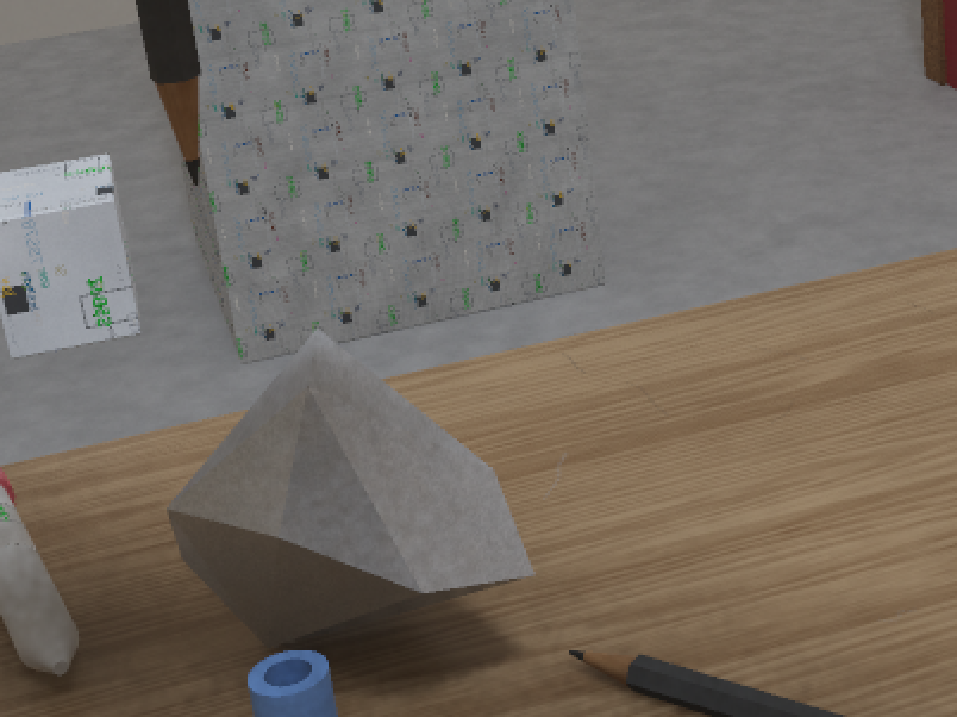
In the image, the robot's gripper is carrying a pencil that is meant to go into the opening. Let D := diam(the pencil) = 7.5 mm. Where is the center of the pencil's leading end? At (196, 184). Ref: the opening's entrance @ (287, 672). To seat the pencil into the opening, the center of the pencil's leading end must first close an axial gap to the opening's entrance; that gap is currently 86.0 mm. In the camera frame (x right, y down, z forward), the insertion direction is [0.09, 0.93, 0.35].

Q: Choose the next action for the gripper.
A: It's lined up and straight, so push it straight in.
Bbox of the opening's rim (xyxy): [263, 658, 312, 686]
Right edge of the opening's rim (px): (312, 666)
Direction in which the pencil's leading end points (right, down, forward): [0.09, 0.93, 0.35]
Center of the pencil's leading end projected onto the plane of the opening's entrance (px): (288, 672)
